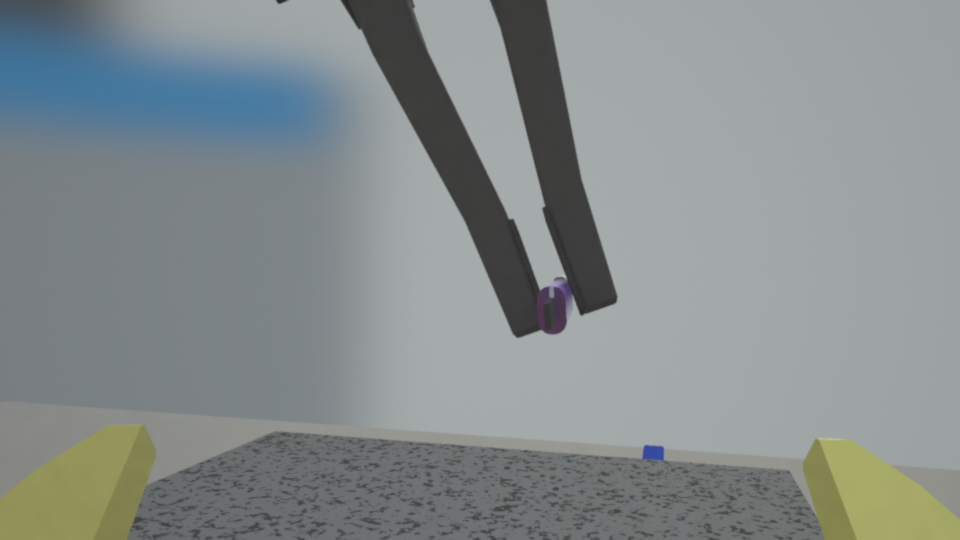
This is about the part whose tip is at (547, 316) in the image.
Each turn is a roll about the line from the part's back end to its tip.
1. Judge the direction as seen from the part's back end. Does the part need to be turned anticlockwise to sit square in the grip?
no
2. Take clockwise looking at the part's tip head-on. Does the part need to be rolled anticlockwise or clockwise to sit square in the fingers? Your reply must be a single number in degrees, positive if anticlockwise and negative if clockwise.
16
